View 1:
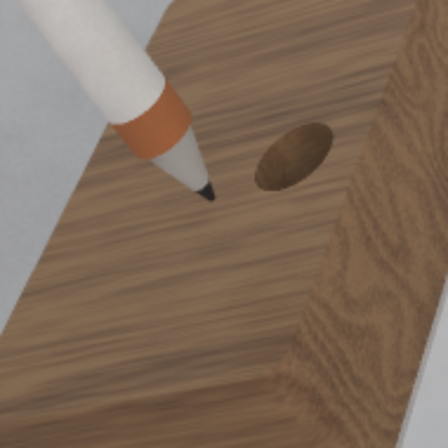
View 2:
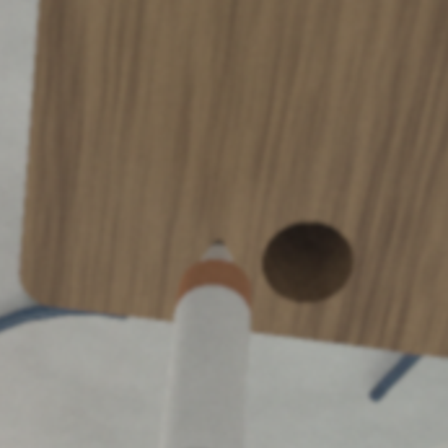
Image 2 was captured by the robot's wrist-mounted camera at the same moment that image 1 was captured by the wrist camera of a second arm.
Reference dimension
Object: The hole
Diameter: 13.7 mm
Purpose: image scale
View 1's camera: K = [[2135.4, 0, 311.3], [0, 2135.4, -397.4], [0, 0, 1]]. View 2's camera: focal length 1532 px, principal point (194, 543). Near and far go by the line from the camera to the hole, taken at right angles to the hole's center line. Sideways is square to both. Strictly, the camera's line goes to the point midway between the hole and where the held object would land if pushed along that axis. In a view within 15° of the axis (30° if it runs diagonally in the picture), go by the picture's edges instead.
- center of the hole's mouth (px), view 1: (293, 156)
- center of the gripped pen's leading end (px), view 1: (212, 199)
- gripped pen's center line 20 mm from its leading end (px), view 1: (138, 101)
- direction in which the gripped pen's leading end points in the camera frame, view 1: [0.51, 0.79, 0.35]
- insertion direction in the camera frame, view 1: [0.51, 0.79, 0.32]
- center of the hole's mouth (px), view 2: (307, 263)
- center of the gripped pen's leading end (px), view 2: (219, 242)
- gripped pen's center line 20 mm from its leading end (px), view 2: (213, 315)
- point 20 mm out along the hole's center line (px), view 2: (312, 333)
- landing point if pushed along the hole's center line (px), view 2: (219, 219)
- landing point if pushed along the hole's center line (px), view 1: (238, 232)
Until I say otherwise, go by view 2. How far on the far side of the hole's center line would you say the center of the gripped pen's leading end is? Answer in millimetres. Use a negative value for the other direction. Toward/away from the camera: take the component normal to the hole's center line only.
-7
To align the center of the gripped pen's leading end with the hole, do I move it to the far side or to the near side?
far side
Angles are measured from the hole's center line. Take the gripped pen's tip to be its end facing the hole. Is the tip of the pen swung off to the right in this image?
Yes.
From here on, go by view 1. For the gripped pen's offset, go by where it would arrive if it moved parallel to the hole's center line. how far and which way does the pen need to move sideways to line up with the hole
13 mm right
